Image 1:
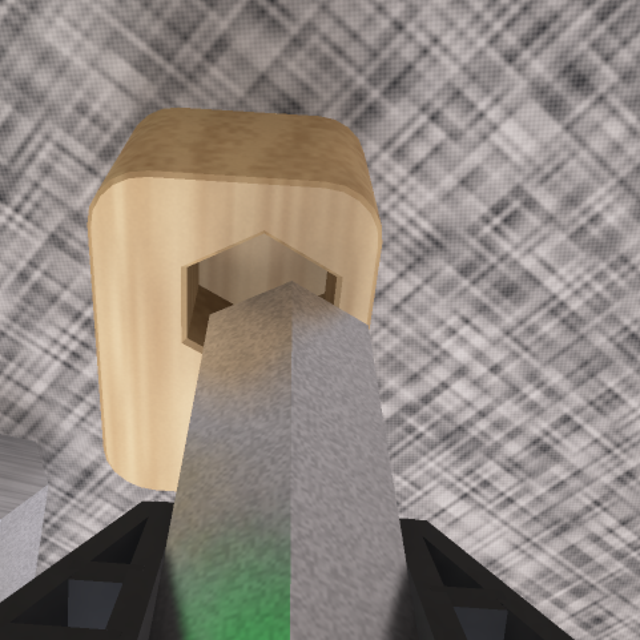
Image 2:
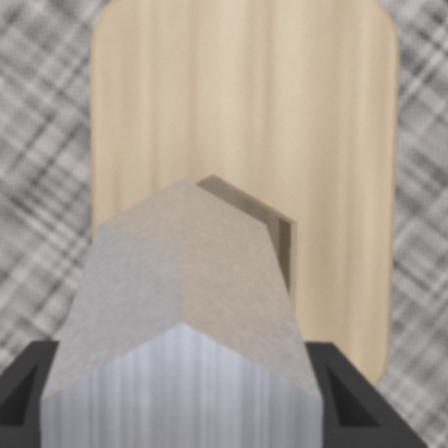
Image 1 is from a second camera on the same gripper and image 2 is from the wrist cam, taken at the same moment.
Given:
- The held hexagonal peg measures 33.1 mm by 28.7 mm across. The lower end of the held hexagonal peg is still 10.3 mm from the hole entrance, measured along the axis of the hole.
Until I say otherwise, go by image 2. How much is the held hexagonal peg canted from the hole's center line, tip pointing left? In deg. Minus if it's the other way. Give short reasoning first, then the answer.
Tip at x=182, y=271
50 mm back along its center line: x=181, y=405
If it were straight, that would be at x=181, y=405
The difference has a component of 0.0 px right
At about 8.34 px/mm, that's 0.0 / 8.34 = 0.0 mm
Its back end leans asin(0.0 / 50) = 0° that way
=> 0

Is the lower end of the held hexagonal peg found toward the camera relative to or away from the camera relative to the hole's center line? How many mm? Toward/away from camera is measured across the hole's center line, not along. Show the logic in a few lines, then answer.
Image 2: tip at x=182, y=271, hole at x=212, y=269
Image 1: tip at x=285, y=356, hole at x=259, y=311
Let g be the gap along the axis, d the offset away from image 2's camera, and s the offset to the right in image 2
s ≈ -5.3 mm
In image 2 it looks -0.1 mm out along the axis: 0.31 g + 0.95 d + 0.05 s = -0.1
In image 1 it looks 8.1 mm out along the axis: 0.55 g - 0.83 d + 0.06 s = 8.1
Solving: g = 10.4 mm, d = -3.2 mm
=> 3.2 mm toward

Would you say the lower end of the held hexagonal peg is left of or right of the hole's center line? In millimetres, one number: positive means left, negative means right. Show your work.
Tip at x=182, y=271, hole at x=212, y=269
Gap along the axis ≈ 10.3 mm
Pushed straight in, it lands at x=182, y=253
Its miss has a component of 29.1 px left
Scale that way ≈ 5.45 px/mm
Offset = 29.1 / 5.45 = 5.3 mm
=> +5.3
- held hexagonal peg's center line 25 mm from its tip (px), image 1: x=284, y=454
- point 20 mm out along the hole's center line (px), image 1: x=254, y=375
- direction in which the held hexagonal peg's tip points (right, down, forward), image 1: [0.04, -0.47, 0.88]
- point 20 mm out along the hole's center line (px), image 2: x=215, y=308
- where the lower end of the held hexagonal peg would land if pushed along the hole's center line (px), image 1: x=286, y=325
